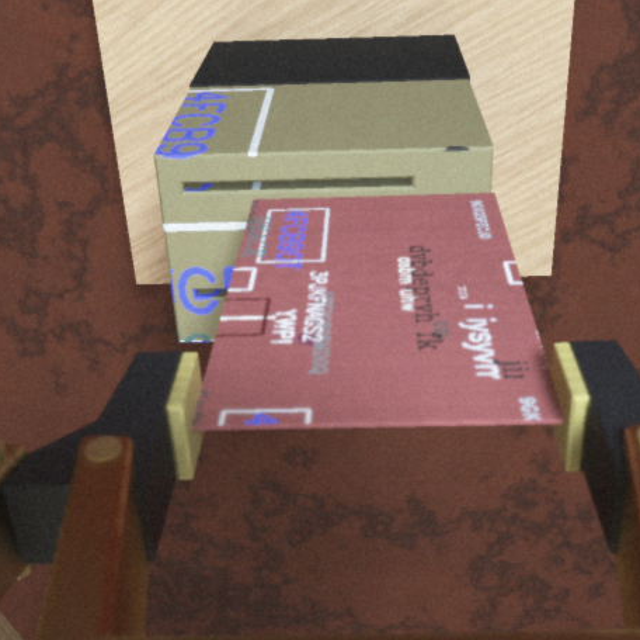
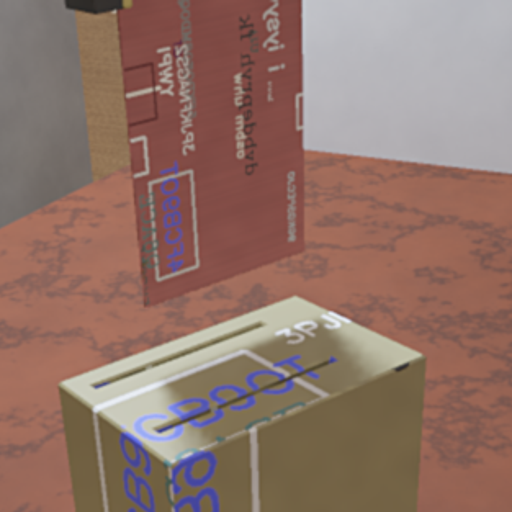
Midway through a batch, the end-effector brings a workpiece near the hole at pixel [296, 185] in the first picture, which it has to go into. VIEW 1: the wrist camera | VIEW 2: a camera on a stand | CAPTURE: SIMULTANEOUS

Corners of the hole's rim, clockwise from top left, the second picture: (93, 384), (259, 322), (264, 324), (97, 387)
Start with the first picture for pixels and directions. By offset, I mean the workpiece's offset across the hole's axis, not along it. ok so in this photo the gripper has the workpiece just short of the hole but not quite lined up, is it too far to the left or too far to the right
too far to the right
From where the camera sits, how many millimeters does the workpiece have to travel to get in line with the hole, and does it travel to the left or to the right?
17.8 mm, to the left
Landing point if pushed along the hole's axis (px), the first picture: (372, 172)
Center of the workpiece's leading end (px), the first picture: (373, 197)
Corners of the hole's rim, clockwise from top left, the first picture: (183, 184), (410, 178), (410, 187), (184, 192)
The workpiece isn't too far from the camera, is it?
No, it isn't.
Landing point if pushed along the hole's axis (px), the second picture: (229, 330)
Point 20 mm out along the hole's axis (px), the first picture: (291, 219)
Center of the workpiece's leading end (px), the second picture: (227, 278)
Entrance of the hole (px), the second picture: (182, 353)
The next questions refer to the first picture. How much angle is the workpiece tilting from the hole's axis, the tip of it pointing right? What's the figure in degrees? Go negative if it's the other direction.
0
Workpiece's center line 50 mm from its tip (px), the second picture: (218, 90)
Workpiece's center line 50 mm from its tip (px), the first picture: (374, 305)
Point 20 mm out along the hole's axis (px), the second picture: (177, 284)
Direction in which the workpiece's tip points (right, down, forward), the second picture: [0.08, 0.85, 0.52]
